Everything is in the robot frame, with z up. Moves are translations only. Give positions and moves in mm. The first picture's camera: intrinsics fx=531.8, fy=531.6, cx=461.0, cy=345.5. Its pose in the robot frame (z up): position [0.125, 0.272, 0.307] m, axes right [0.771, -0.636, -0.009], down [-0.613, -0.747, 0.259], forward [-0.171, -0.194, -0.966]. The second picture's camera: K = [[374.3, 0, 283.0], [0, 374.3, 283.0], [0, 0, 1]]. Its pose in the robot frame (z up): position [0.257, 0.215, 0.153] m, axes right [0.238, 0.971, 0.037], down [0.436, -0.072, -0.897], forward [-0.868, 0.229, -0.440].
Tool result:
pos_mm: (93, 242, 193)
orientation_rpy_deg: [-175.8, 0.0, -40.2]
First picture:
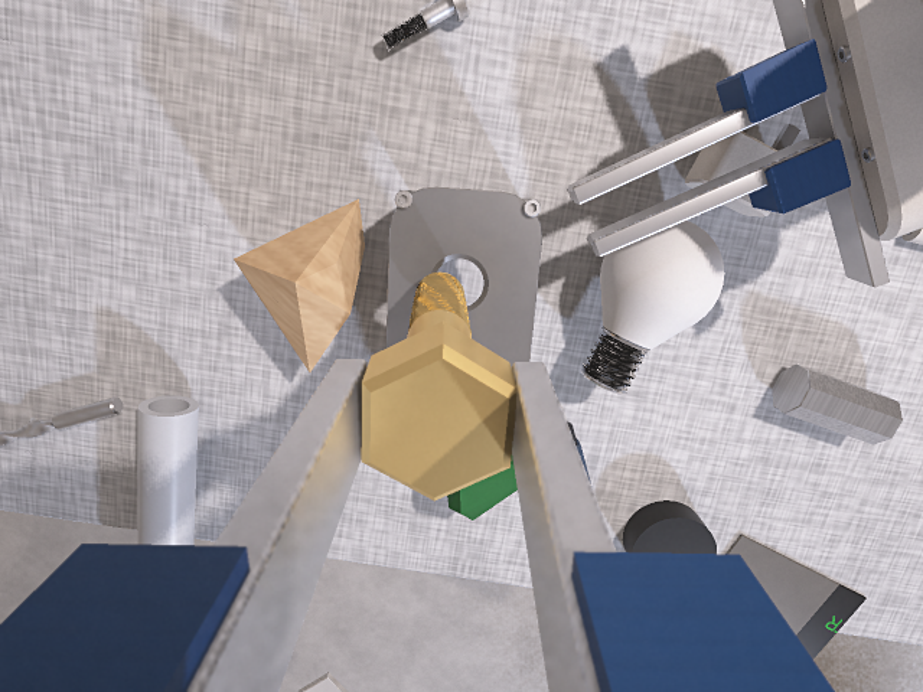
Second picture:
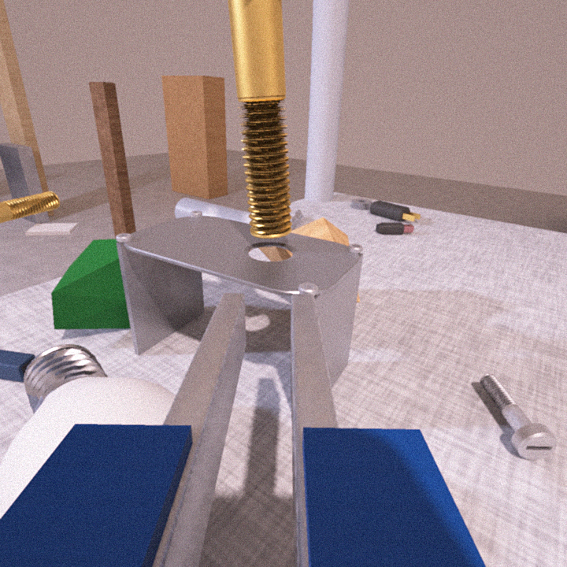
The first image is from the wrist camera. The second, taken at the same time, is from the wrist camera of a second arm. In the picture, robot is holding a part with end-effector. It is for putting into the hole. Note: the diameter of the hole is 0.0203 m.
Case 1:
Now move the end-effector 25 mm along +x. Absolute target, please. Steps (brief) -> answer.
Now at (93, 242, 193)
Move by (25, 0, 0)
x: 93 + 25 = 118
y: 242 + 0 = 242
z: 193 + 0 = 193
=> (118, 242, 193)
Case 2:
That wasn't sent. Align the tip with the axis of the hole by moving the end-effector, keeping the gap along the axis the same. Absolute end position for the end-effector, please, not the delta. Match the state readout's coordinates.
(101, 240, 193)
